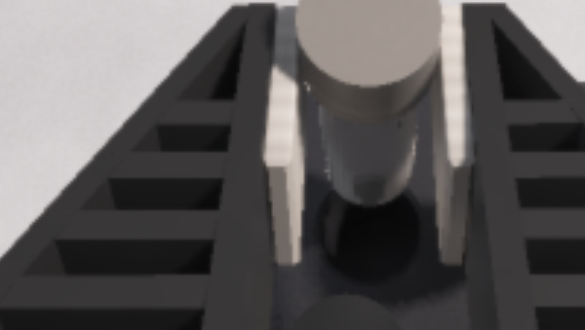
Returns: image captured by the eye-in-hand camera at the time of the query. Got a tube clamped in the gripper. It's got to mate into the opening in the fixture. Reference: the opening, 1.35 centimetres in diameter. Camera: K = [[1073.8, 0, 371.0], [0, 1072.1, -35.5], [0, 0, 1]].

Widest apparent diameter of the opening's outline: 102 px
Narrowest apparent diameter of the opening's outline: 99 px
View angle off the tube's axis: 17°
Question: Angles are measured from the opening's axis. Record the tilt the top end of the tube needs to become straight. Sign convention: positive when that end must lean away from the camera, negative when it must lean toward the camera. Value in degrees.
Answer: 3°
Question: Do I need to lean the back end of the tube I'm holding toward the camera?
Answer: No.
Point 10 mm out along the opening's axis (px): (361, 207)
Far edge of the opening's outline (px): (354, 182)
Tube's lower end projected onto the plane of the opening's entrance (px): (377, 191)
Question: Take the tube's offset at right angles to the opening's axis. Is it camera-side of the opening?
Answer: No.
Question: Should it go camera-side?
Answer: Yes.
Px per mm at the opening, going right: 7.5
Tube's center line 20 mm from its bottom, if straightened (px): (351, 106)
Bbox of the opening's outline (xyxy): [319, 180, 419, 279]
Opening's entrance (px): (369, 228)
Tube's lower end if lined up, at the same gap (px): (360, 204)
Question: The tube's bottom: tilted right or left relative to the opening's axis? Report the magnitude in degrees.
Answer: 5° left
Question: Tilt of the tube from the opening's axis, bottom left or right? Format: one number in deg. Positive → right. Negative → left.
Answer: -5
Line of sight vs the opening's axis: 16°
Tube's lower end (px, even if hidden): (369, 165)
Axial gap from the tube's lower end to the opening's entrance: 11 mm
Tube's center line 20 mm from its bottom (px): (369, 111)
